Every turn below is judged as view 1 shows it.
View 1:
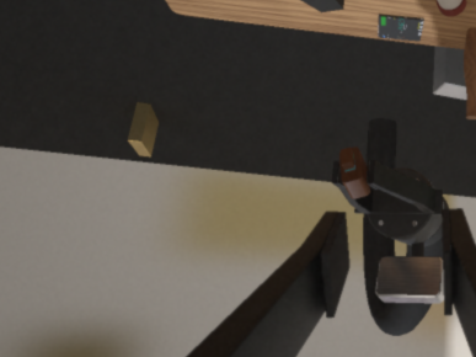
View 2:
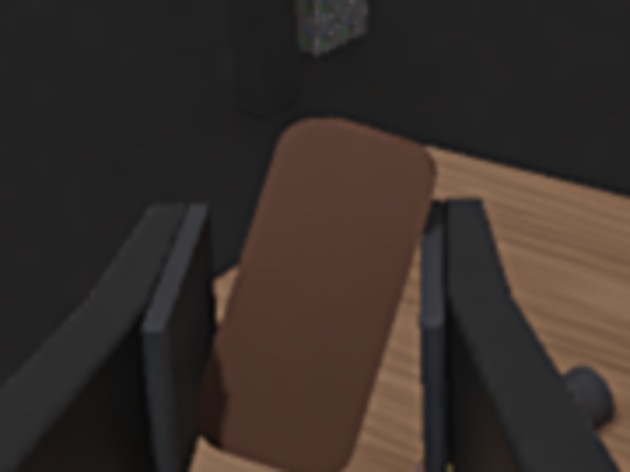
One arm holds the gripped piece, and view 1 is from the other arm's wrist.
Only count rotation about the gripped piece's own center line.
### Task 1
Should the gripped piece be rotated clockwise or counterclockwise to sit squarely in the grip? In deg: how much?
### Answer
clockwise, 19°
